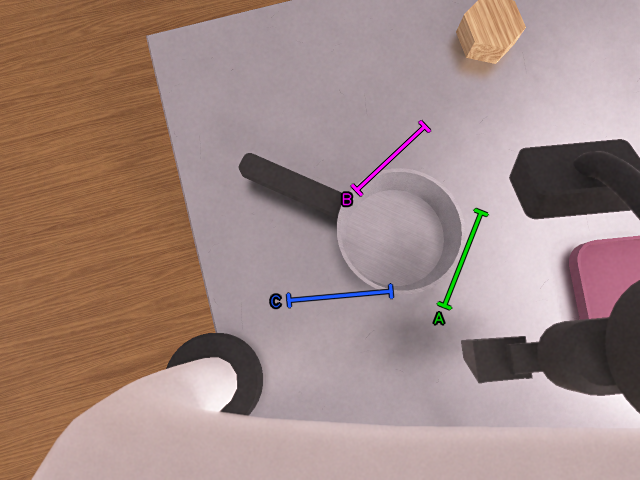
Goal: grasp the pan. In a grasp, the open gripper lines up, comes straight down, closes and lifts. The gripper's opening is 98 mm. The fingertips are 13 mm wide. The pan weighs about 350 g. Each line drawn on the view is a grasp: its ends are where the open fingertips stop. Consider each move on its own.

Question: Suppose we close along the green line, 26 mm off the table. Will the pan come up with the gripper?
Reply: No

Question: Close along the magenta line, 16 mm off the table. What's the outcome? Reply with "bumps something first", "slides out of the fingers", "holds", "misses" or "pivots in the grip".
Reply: bumps something first
